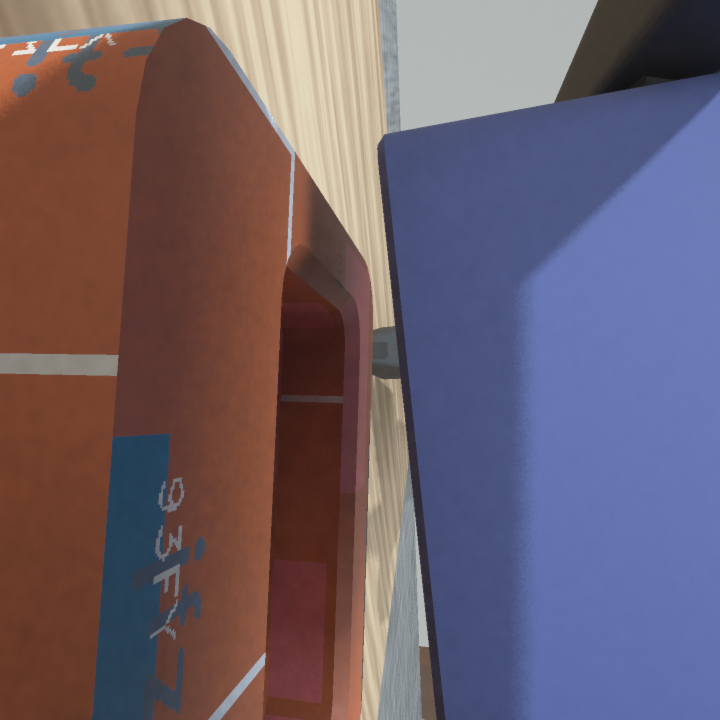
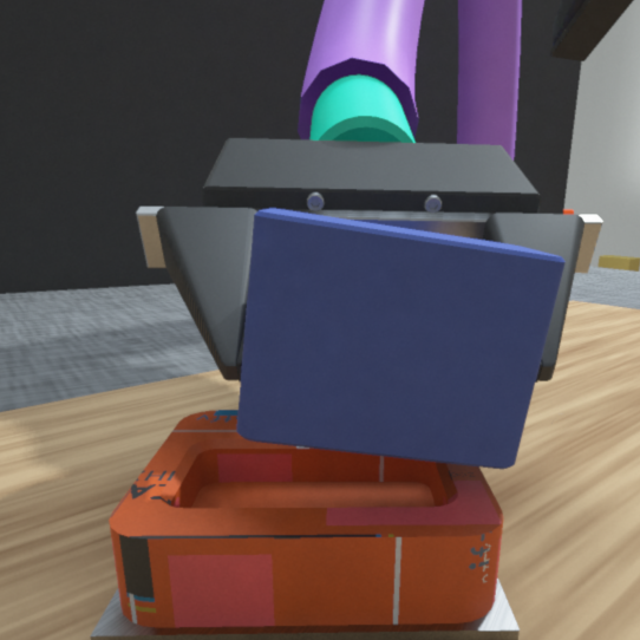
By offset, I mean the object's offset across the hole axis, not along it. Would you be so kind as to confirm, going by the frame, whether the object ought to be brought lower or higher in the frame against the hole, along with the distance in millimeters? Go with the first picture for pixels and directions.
Lower, 14 mm
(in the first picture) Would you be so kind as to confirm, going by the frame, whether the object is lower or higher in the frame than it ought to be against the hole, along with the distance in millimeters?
Higher, 14 mm
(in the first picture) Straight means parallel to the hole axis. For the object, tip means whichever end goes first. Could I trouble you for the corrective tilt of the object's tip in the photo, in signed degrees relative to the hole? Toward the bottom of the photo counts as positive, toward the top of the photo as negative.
-7°
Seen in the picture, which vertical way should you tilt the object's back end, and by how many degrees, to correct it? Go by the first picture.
Down, 7°
